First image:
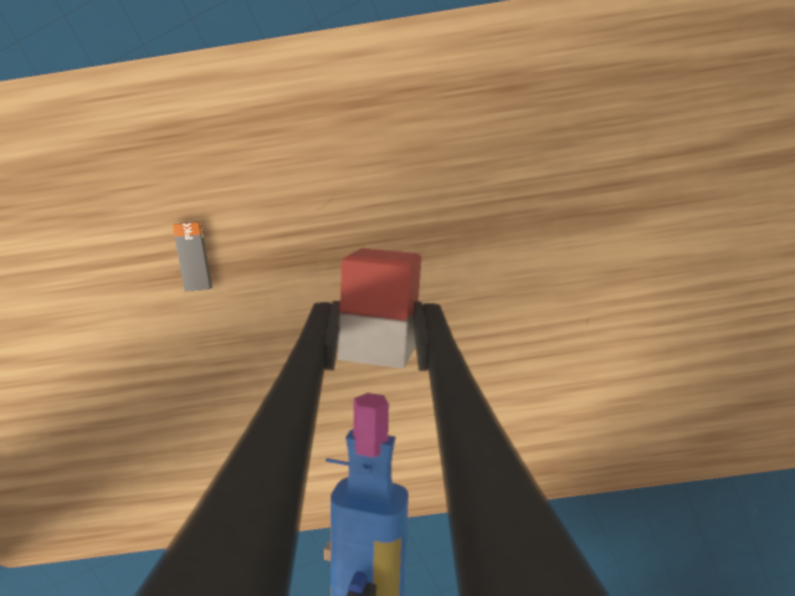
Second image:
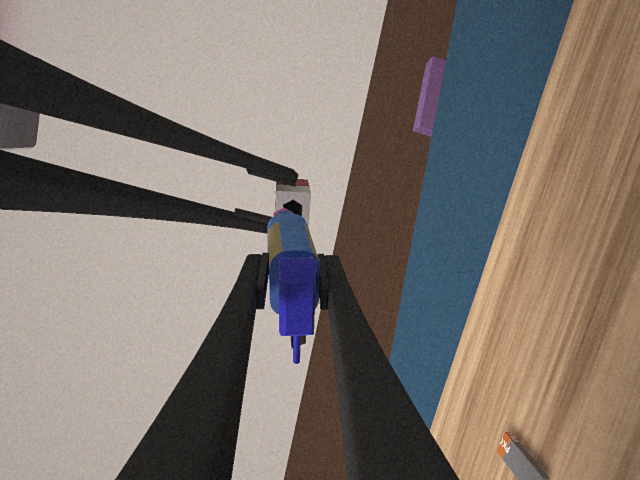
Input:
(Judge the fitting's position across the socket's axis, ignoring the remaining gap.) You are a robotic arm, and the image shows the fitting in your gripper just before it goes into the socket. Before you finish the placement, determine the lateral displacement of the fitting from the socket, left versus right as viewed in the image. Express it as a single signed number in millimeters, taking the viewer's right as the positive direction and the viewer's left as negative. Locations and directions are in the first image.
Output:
-1.1 mm
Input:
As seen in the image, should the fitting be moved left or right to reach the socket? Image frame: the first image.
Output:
Right
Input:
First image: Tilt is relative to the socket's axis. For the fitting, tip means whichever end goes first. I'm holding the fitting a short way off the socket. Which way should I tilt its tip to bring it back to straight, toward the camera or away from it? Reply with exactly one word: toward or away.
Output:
away
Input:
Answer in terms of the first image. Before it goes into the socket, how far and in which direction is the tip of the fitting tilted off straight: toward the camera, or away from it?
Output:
2° toward the camera
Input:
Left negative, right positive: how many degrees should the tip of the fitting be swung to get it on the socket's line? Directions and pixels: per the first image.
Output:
2°
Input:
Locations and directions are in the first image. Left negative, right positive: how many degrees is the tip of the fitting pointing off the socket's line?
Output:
-2°
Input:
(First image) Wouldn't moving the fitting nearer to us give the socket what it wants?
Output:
No
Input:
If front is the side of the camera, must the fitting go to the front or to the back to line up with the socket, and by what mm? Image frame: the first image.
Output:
To the back, 3.9 mm.
